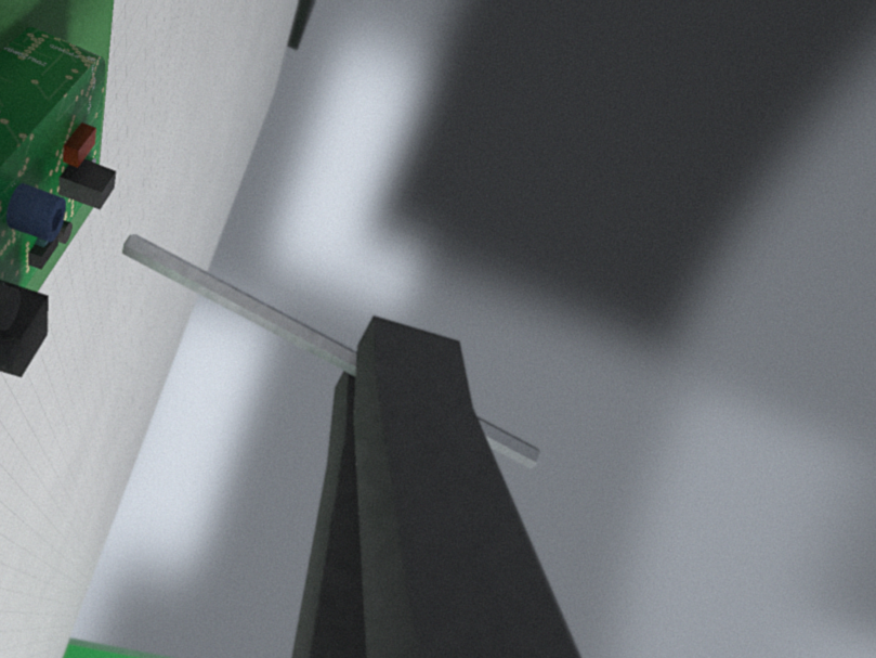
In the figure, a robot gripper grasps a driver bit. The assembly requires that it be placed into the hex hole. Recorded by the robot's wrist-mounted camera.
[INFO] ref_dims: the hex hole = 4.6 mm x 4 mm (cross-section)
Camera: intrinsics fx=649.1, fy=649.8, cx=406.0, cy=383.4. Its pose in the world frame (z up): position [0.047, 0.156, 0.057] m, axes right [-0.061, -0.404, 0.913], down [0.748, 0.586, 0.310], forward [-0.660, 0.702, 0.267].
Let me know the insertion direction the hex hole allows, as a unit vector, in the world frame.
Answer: [0.00, 0.00, -1.00]
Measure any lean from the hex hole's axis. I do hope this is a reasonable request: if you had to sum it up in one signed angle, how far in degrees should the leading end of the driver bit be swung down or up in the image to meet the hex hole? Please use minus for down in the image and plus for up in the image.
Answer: -9°
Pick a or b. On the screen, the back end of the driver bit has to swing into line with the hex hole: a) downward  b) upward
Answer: b
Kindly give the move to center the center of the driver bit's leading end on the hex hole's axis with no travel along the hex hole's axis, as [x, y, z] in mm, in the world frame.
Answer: [0.5, 0.0, 0.0]
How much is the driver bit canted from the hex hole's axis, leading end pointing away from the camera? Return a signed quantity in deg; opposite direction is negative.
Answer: 8
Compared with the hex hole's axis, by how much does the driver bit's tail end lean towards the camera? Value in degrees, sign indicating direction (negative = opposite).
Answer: 8
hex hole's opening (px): (56, 220)
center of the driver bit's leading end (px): (128, 243)
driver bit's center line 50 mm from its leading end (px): (379, 376)
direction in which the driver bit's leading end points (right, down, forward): [-0.87, -0.46, -0.14]
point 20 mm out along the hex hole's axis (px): (175, 262)
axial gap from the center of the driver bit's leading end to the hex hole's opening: 11.6 mm
